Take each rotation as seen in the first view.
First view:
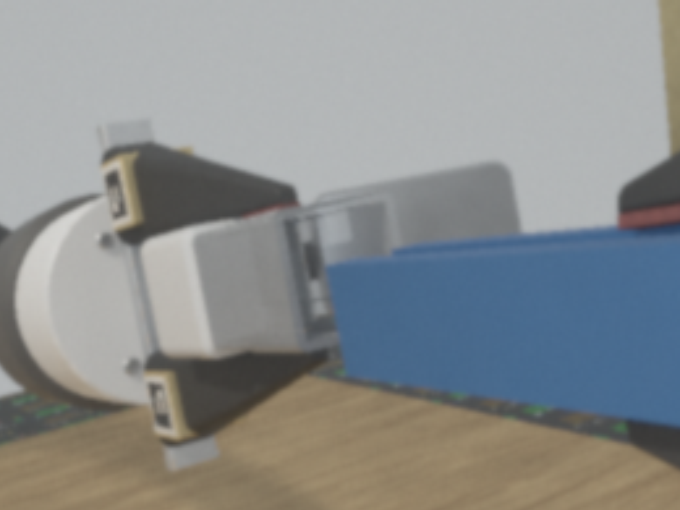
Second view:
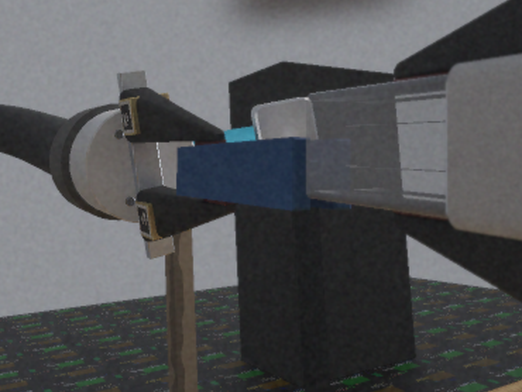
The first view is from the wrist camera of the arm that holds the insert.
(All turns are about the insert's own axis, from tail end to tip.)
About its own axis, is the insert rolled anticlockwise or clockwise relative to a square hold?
Anticlockwise
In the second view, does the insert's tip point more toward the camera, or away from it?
Toward
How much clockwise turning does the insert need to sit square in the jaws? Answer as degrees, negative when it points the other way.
12
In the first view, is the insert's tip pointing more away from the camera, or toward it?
Away
